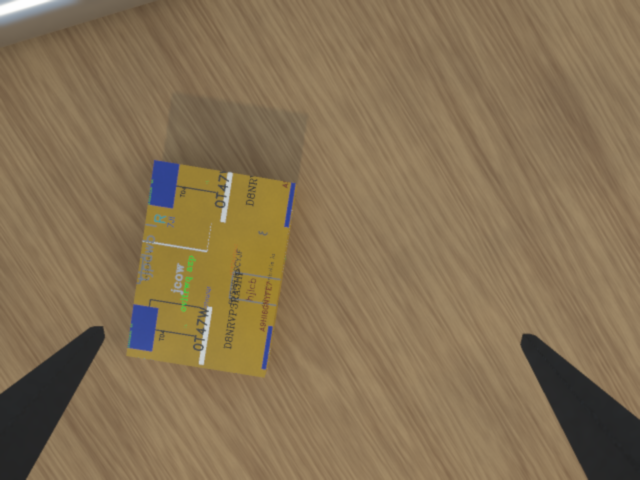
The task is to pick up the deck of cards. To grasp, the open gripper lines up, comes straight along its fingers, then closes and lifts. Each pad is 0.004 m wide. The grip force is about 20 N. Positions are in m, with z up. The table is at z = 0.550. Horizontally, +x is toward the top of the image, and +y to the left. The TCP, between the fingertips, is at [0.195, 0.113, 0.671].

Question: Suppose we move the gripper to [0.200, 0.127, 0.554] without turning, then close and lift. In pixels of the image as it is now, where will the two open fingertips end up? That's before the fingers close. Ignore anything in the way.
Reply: [180, 260] and [388, 264]

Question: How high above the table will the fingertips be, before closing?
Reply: 0.004 m

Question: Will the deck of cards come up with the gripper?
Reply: No

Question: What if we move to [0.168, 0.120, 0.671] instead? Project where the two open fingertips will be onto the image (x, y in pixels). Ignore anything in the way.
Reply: [76, 446] and [488, 453]
